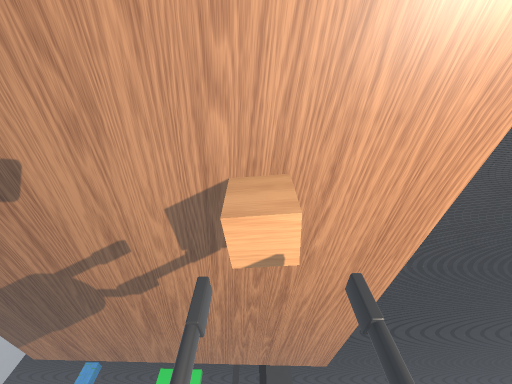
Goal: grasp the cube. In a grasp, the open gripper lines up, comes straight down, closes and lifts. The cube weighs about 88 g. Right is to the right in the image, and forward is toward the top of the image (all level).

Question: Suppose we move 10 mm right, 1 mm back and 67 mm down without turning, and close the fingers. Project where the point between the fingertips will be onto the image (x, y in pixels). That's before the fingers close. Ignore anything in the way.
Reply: (282, 210)

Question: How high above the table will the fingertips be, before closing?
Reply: 18 mm

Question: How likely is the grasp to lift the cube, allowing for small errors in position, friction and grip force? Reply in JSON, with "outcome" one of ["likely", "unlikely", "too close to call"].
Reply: {"outcome": "unlikely"}
